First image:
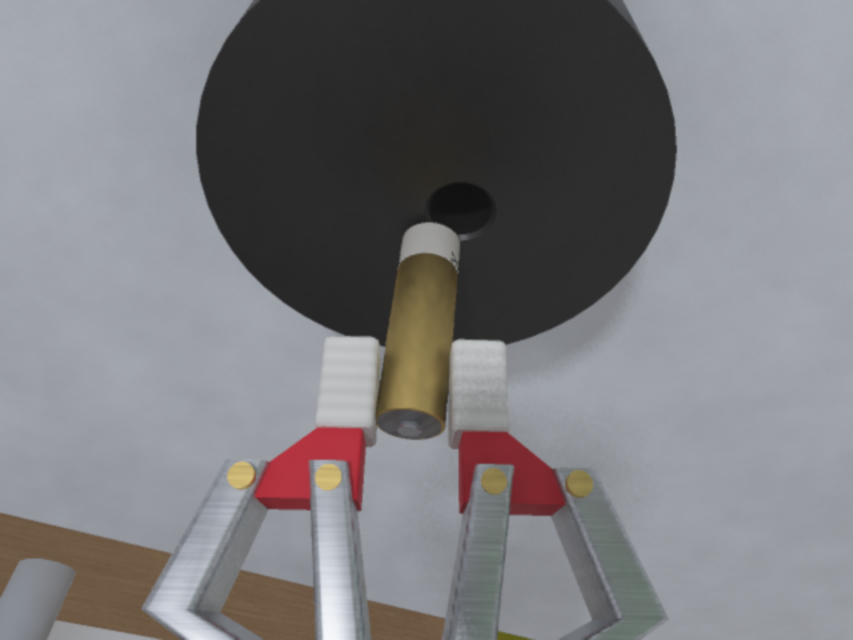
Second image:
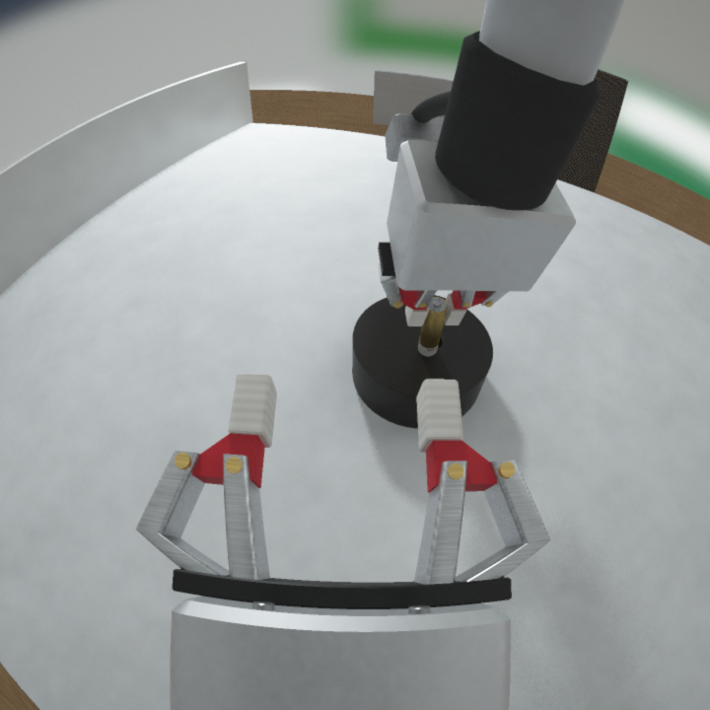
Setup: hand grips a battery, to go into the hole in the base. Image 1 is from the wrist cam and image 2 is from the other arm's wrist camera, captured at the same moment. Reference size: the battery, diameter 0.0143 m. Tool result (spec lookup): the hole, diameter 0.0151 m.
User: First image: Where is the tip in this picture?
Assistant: [431, 242]
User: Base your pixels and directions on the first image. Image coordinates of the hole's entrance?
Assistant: [460, 212]
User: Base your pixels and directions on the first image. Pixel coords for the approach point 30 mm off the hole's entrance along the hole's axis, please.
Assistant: [459, 301]
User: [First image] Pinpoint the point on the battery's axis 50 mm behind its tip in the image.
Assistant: [409, 425]
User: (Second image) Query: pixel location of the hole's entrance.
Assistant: [433, 340]
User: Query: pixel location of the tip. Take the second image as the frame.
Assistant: [427, 348]
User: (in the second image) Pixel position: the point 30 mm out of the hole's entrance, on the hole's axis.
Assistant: [439, 311]
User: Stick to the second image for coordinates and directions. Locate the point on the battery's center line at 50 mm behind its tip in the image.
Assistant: [436, 304]
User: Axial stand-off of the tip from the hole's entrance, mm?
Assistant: 0.9 mm
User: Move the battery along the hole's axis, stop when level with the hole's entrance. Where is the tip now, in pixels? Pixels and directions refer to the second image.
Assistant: [427, 349]
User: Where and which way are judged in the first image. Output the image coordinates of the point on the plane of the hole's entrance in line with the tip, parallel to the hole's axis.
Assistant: [431, 240]
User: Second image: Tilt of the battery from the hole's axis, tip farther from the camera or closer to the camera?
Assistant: Farther
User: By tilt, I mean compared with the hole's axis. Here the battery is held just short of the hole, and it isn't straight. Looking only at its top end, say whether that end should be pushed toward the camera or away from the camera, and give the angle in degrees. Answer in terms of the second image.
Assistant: Away from the camera, 7.0°
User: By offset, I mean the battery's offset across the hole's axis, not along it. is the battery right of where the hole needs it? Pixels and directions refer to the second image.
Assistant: no
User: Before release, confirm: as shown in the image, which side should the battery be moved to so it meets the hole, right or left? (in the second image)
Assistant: Right
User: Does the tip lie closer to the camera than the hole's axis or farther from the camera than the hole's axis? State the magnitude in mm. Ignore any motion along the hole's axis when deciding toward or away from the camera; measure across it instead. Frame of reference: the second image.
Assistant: Closer, 10.7 mm
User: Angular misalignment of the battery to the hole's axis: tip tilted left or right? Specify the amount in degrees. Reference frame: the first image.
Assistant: Right, 2.7°
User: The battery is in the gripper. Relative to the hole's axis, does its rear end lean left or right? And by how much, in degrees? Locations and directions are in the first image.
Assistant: Left, 2.7°
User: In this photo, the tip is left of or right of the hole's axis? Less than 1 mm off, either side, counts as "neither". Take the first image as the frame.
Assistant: Left
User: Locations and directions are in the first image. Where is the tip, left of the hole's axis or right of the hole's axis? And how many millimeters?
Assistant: Left, 6.8 mm
